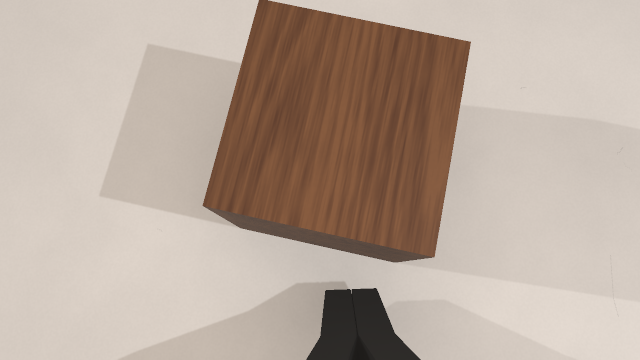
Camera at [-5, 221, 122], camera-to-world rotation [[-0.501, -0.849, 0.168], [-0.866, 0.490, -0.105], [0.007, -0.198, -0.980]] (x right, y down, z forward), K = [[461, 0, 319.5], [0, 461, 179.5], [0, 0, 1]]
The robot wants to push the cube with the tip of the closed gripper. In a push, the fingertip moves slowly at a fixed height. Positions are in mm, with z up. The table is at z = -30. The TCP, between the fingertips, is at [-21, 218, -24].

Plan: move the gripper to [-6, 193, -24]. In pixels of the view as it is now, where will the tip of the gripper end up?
[393, 230]

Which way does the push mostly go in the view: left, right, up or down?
up

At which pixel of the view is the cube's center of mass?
[337, 150]

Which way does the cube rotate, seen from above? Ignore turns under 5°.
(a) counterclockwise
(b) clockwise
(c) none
a

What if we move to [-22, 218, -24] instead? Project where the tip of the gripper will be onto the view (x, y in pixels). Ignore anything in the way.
[352, 318]
